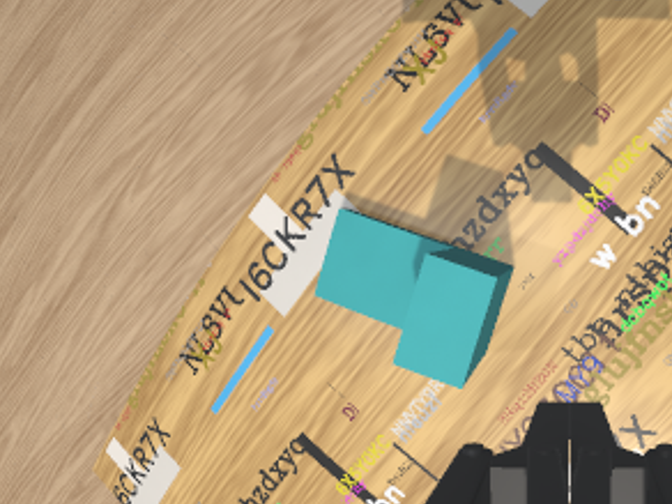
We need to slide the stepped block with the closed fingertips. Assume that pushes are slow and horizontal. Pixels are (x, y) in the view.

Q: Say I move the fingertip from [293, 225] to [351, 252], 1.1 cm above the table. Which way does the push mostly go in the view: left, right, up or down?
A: right

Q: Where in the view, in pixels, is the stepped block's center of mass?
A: [435, 297]

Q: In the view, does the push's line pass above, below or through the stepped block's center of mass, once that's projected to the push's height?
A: Through it

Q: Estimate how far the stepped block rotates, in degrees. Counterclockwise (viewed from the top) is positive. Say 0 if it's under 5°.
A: 0
